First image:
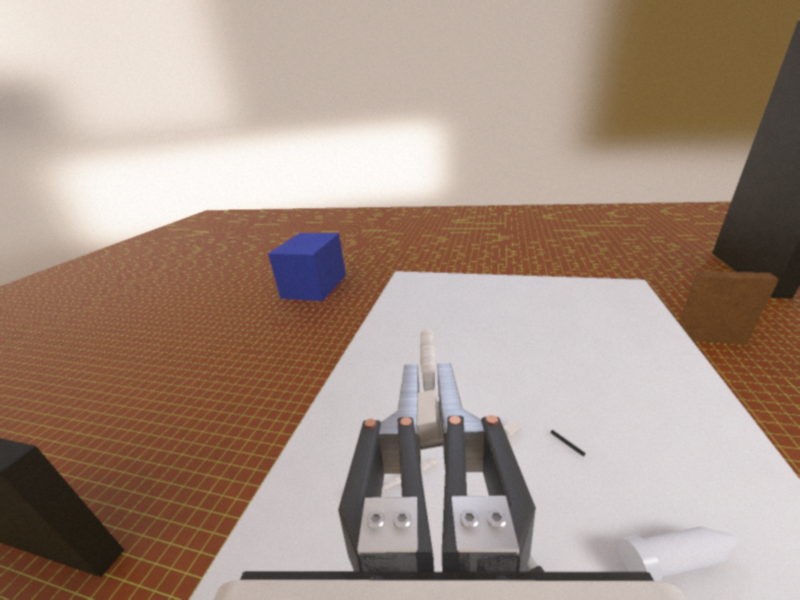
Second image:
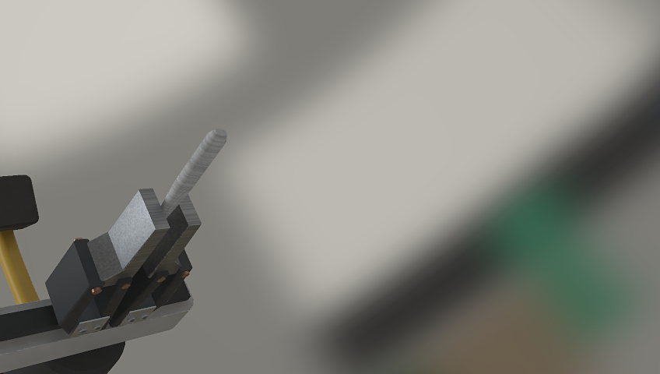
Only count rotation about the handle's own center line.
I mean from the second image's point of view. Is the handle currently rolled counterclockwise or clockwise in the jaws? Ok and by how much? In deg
12° clockwise
